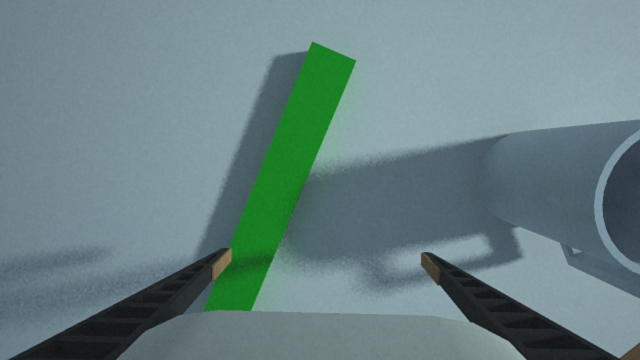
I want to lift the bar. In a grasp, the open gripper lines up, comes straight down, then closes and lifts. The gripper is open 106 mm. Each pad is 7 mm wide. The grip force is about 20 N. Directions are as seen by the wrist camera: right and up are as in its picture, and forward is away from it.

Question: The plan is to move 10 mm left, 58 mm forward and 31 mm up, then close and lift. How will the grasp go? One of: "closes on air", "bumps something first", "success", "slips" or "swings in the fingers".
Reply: success

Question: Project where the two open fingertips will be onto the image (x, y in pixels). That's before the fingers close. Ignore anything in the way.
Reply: [242, 194] and [381, 197]
